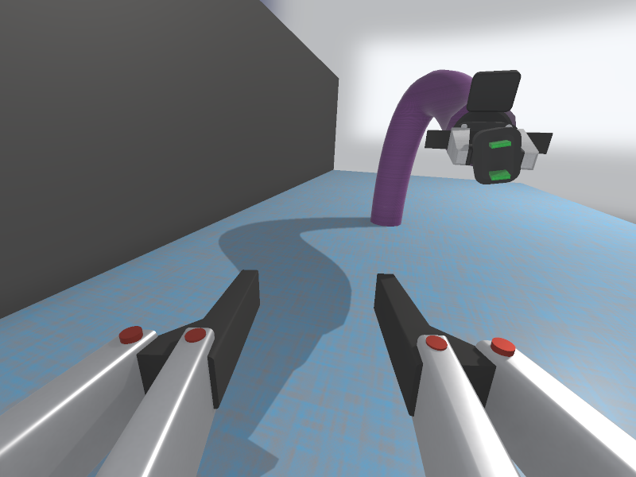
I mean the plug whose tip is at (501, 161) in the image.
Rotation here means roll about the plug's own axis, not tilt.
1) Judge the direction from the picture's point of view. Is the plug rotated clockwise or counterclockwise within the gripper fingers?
Counterclockwise
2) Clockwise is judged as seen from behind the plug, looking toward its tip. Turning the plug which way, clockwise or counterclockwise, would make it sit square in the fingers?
Counterclockwise
